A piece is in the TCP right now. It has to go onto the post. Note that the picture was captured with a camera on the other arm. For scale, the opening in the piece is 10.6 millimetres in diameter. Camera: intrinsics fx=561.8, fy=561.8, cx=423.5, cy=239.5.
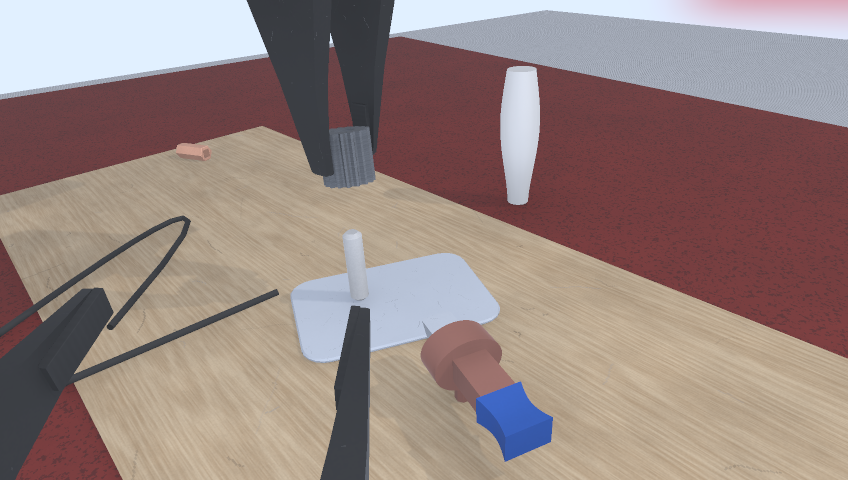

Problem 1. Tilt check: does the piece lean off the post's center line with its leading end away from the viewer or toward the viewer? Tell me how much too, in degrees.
9.8° toward
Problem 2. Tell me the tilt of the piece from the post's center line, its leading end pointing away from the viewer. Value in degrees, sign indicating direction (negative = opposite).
-9.8
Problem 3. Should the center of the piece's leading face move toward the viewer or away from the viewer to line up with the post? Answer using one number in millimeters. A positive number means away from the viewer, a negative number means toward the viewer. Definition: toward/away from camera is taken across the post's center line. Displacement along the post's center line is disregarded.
-4.1
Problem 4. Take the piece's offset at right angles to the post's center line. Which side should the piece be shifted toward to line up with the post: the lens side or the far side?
the lens side
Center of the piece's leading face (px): (350, 181)
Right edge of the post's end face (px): (357, 231)
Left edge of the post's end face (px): (345, 232)
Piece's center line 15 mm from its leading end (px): (345, 149)
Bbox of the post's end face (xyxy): [345, 229, 357, 234]
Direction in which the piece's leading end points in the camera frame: [0.09, 0.94, 0.32]
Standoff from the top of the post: 23.4 mm
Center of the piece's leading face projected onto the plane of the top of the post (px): (355, 227)
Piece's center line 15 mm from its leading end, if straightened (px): (346, 150)
